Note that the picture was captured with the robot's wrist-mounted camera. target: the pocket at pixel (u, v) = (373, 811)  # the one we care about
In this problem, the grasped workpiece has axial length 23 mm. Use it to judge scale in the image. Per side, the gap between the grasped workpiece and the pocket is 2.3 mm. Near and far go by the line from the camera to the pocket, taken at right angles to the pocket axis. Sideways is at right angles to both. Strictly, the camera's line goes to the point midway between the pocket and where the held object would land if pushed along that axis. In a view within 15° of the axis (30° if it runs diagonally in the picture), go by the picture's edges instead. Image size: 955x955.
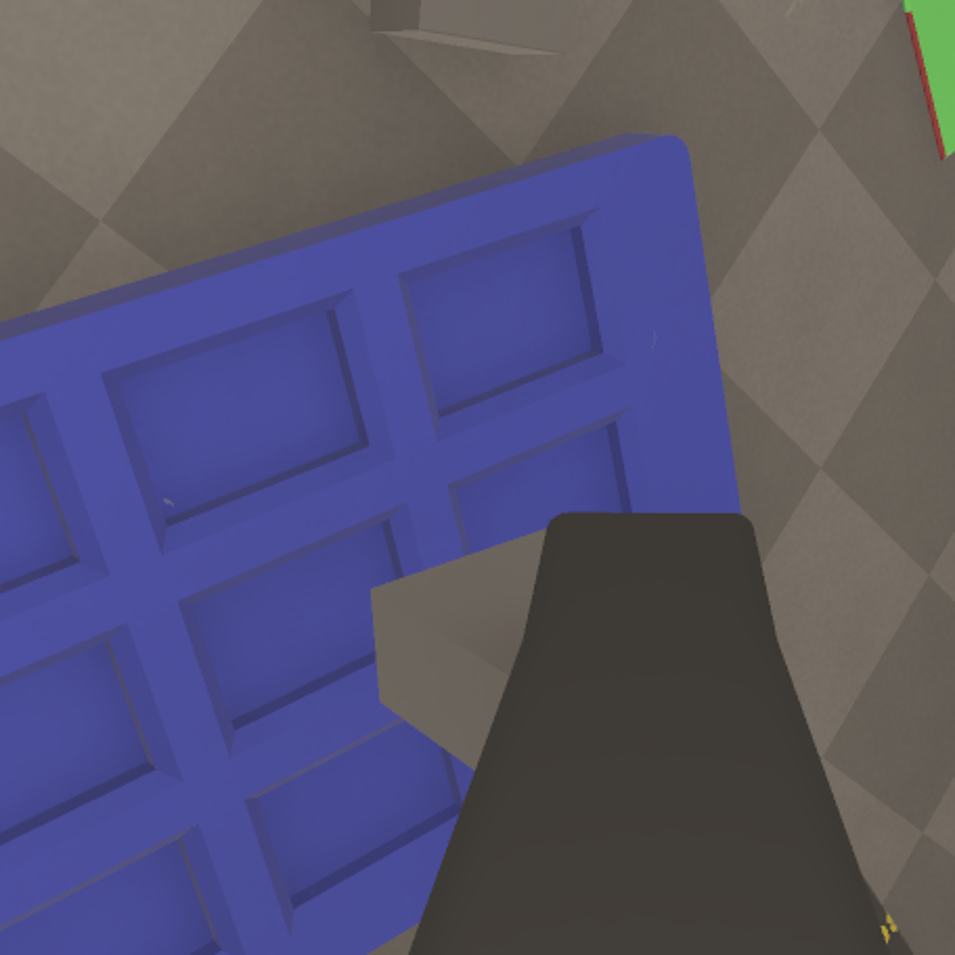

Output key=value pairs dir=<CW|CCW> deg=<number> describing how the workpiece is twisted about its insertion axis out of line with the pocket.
dir=CW deg=8
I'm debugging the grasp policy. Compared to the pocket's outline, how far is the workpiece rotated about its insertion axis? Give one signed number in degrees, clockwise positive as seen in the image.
8°
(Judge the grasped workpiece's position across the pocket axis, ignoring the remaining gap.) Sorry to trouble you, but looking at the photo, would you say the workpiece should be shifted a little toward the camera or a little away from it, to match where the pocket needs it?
away
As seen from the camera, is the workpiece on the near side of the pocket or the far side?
near
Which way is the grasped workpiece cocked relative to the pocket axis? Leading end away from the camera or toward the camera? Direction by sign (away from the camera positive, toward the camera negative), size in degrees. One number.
-6
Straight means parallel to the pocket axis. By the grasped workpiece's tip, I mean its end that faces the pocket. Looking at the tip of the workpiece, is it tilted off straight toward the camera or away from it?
Toward
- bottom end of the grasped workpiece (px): [464, 611]
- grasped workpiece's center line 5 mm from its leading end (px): [502, 634]
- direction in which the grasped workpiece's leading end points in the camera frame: [-0.66, -0.29, 0.69]
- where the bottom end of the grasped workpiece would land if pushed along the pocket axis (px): [299, 516]
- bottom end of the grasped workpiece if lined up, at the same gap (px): [535, 951]
